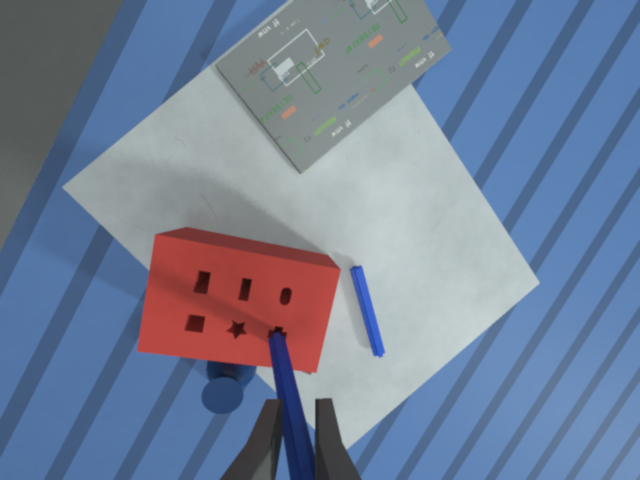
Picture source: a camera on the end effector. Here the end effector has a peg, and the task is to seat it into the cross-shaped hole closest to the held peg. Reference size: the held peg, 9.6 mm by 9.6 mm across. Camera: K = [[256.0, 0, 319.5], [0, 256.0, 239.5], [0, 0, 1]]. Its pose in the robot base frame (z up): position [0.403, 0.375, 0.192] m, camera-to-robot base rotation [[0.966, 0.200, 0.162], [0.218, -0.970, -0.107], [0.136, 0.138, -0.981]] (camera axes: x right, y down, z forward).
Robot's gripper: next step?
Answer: Swing the peg's rear end 10° left and 9° toward the camera, pivoting on its tip. Turn it 12° clockwise, as seen from its rear end. Shift the peg 2.1 mm toward the camera. Then push it straight in.

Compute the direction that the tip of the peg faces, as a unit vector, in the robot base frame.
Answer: [-0.19, 0.13, -0.97]

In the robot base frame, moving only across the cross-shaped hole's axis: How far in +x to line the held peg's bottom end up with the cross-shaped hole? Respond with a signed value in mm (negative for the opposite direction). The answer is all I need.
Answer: 0.1

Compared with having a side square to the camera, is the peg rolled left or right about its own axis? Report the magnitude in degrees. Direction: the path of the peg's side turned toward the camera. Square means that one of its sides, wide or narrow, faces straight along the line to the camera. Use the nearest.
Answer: right, 9°
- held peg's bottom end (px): [276, 339]
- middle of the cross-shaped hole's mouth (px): [277, 335]
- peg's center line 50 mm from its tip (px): [292, 417]
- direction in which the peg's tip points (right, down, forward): [-0.29, -0.30, 0.91]
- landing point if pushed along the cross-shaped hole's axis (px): [276, 338]
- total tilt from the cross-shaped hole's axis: 14°
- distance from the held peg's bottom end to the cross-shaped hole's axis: 2.1 mm
